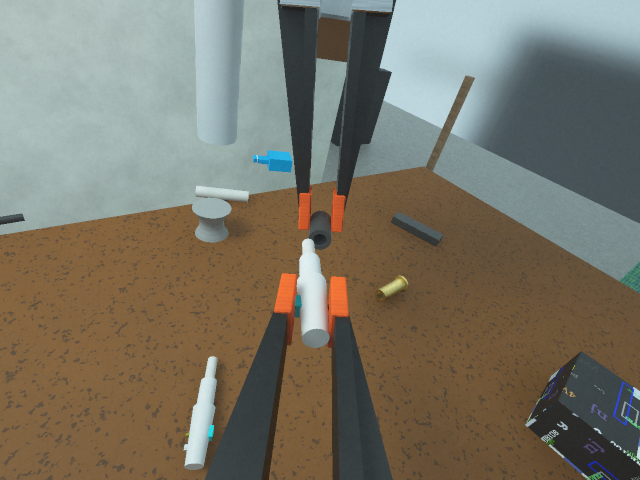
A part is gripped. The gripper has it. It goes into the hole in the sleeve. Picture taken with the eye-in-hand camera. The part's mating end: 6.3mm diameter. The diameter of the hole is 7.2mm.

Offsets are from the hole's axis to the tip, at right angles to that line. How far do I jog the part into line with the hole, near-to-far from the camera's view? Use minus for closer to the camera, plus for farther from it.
+1.3 mm

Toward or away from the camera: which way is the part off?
Toward the camera

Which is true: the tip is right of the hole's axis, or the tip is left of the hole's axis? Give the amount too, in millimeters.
Left, 6.0 mm

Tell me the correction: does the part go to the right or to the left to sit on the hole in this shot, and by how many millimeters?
To the right, 6.0 millimeters

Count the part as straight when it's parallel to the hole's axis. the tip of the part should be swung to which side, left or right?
right

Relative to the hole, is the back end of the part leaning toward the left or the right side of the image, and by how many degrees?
Toward the right side, 6 degrees

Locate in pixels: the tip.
(308, 243)

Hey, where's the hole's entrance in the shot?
(319, 240)

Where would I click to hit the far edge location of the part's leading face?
(307, 248)

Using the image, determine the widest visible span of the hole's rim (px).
13 px

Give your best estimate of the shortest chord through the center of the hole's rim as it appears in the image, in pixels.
11 px

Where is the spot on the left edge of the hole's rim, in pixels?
(313, 239)

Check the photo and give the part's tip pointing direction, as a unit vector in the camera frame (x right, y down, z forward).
[-0.07, -0.53, 0.85]

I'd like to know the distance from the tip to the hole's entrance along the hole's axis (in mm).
6.8 mm

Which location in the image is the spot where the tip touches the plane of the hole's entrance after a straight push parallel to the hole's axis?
(308, 237)

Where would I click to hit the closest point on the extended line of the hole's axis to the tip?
(319, 246)
